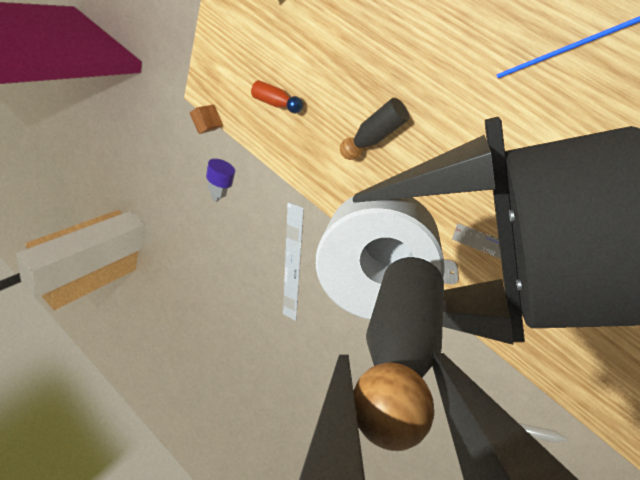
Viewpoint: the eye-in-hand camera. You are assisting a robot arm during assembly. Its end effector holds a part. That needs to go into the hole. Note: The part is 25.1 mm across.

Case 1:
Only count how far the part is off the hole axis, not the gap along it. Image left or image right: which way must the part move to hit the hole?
Image left
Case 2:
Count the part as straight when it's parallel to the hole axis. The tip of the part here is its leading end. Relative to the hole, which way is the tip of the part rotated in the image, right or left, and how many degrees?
Right, 6 degrees
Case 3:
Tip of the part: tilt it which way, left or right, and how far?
6° to the left
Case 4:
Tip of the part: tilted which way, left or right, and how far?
6° to the right
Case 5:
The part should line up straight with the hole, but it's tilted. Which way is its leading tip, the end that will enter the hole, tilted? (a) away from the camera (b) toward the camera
b
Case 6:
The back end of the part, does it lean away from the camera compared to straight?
Yes
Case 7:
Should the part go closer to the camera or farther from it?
Farther
